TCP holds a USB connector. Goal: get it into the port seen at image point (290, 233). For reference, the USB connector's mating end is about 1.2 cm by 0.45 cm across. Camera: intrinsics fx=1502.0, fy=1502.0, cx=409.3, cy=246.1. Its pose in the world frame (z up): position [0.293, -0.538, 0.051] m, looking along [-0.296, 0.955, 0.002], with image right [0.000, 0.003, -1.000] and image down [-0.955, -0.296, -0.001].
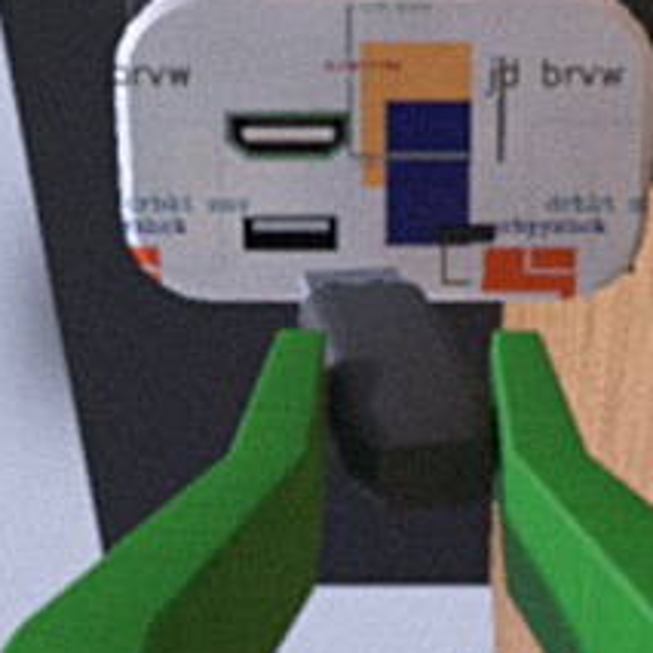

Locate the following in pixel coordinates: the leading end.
(348, 286)
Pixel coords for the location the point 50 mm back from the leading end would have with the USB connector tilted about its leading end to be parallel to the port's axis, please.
(325, 462)
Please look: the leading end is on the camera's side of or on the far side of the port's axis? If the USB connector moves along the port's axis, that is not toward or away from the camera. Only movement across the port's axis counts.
Far side
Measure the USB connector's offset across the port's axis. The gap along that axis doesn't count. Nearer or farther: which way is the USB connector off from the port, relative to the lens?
Farther
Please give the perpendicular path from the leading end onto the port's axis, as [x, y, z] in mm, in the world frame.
[3.6, 0.0, 7.9]
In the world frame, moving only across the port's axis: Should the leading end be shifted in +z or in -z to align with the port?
+z
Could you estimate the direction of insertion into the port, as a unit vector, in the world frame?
[0.00, 1.00, 0.00]
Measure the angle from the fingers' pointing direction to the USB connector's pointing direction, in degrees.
11.0 deg
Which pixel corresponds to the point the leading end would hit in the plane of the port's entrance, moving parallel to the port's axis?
(352, 259)
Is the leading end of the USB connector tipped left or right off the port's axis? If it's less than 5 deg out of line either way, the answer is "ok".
Left
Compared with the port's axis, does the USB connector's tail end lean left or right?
Right
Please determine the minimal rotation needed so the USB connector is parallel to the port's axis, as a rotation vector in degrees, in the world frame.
[-11, 0, 0]
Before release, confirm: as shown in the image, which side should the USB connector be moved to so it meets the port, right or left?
Left
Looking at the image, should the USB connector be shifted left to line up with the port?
Yes
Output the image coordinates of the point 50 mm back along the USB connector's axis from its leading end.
(429, 458)
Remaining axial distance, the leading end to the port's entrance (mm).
11 mm
